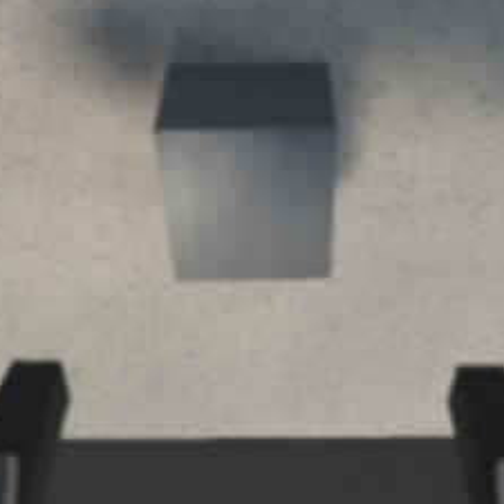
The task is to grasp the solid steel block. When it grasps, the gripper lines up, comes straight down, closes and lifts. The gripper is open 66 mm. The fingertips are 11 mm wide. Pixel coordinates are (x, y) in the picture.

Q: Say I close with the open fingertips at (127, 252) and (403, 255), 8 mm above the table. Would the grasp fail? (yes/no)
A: yes
